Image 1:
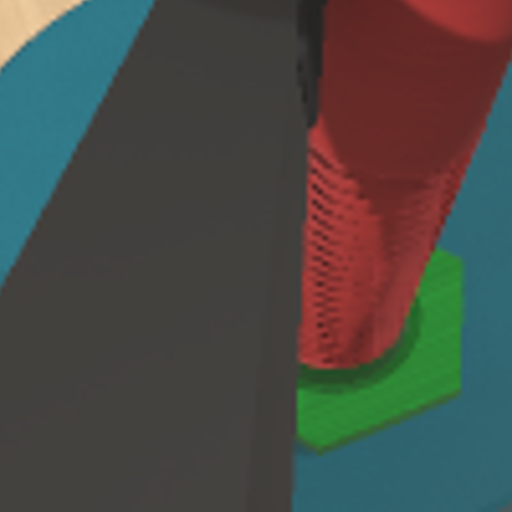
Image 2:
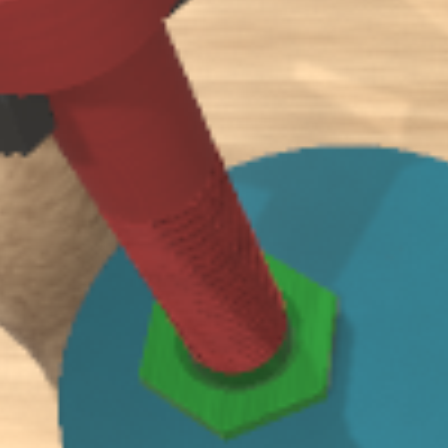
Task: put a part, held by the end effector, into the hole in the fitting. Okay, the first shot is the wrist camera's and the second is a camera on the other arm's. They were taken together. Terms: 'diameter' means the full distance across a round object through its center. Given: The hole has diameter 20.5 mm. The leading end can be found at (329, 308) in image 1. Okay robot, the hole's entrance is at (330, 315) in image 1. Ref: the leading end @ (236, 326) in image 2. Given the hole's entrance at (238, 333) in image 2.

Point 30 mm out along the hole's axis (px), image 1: (317, 225)
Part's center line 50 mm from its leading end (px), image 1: (378, 144)
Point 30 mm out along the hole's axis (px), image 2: (218, 244)
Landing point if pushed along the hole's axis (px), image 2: (238, 333)
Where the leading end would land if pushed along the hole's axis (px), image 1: (330, 315)
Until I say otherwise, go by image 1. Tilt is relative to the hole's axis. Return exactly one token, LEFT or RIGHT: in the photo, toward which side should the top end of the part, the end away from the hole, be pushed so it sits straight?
LEFT
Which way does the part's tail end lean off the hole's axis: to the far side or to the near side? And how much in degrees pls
Near side, 2.0°
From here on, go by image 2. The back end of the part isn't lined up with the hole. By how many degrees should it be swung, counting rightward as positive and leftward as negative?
+6.9°
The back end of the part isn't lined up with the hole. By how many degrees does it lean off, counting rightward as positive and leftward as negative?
-6.9°
